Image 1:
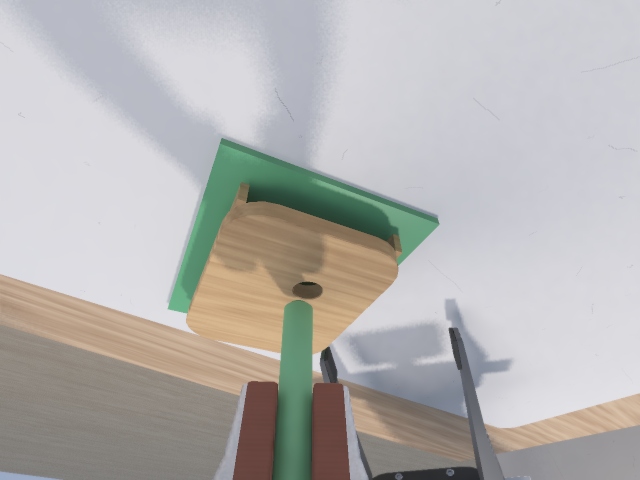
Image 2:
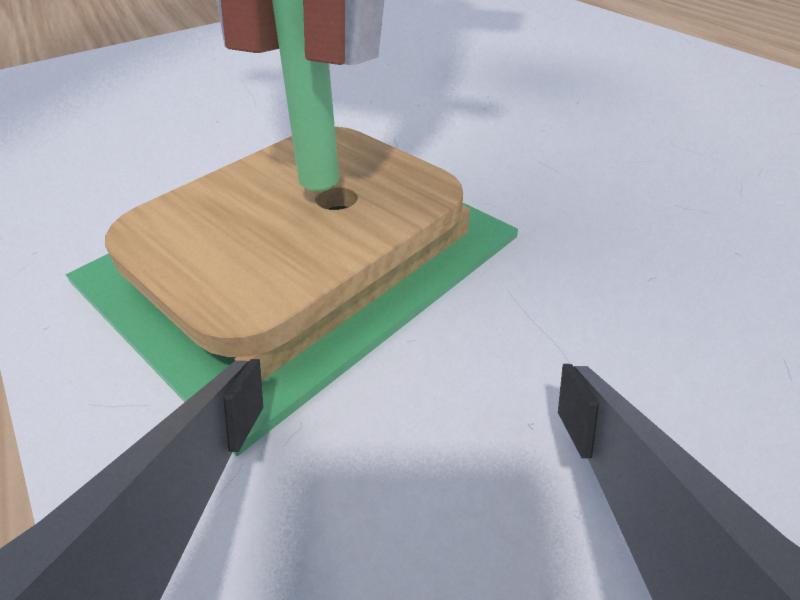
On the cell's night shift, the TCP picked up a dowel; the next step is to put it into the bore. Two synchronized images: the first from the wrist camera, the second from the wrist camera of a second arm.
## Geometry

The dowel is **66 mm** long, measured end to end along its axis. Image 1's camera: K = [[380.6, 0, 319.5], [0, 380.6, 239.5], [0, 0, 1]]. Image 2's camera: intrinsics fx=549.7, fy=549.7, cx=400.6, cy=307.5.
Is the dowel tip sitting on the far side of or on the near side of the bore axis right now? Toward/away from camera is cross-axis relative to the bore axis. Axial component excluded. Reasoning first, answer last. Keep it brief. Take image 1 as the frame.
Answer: Image 1: tip at (298, 305), bore at (307, 290)
Image 2: tip at (319, 184), bore at (336, 197)
Let g be the gap along the axis, d the offset away from image 1's camera, and s the offset to the right in image 1
s ≈ -3.5 mm
In image 1 it looks 6.0 mm out along the axis: 0.82 g + 0.57 d + 0.01 s = 6.0
In image 2 it looks 4.2 mm out along the axis: 0.84 g - 0.47 d - 0.27 s = 4.2
Solving: g = 5.4 mm, d = 2.8 mm
Answer: far side
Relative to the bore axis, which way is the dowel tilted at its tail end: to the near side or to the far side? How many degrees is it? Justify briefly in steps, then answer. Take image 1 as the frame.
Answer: Tip at (298, 305)
50 mm back along its center line: (293, 441)
If it were straight, that would be at (292, 443)
The difference has a component of 1.6 px to the near side
At about 0.9 px/mm, that's 1.6 / 0.9 = 1.8 mm
Its tail end leans asin(1.8 / 50) = 2° that way, so its tip points to the far side
Answer: 2 degrees to the near side
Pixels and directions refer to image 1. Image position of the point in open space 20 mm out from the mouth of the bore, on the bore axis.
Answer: (306, 335)
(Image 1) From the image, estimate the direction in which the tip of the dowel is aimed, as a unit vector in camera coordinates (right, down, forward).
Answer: [-0.01, -0.71, 0.70]
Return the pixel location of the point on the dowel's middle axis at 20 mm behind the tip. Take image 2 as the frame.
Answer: (311, 116)
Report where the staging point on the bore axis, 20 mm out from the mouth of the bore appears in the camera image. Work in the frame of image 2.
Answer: (329, 133)
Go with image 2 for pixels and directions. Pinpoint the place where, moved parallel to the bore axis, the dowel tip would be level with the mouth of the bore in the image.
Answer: (321, 200)
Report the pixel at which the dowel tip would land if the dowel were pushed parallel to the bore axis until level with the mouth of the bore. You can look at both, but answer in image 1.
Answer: (299, 294)
